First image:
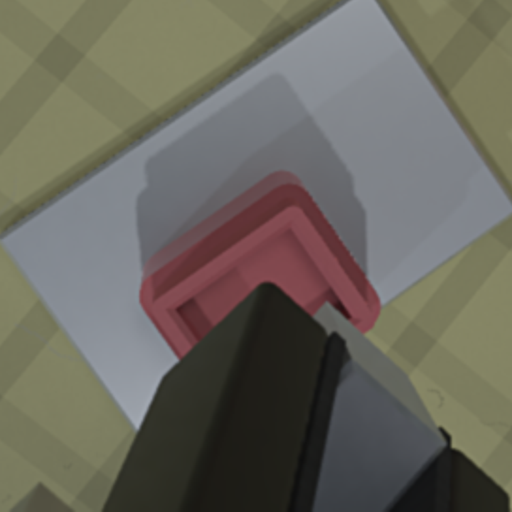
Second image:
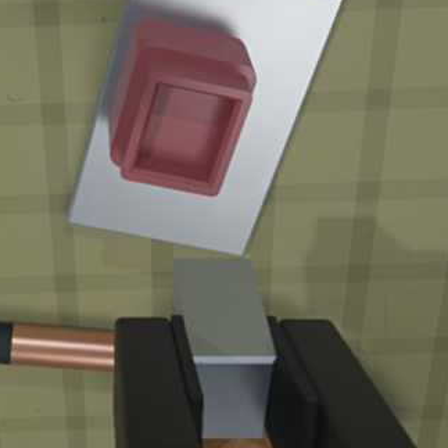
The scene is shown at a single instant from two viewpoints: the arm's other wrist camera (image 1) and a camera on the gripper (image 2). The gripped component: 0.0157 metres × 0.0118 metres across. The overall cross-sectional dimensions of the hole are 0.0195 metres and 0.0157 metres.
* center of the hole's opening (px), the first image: (264, 314)
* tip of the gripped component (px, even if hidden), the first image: (316, 391)
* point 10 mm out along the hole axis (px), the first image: (269, 333)
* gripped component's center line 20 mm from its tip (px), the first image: (336, 456)
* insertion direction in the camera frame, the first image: [-0.14, -0.01, 0.99]
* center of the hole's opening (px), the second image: (185, 137)
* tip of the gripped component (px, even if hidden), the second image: (208, 294)
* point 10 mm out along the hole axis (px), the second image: (190, 163)
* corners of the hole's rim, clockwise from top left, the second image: (160, 86), (237, 102), (208, 185), (134, 170)
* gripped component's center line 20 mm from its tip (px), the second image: (225, 383)
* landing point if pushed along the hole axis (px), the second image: (183, 154)
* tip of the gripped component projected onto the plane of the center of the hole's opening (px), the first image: (284, 294)
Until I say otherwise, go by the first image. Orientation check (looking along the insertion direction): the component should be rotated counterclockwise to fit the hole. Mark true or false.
False
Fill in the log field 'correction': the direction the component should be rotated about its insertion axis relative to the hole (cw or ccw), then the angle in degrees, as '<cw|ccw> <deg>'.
cw 13
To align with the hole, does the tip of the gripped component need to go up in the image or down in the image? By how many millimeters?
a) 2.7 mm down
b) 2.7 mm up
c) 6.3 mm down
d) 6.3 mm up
a
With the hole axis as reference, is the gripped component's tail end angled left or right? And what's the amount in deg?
0°
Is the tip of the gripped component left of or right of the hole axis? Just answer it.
right
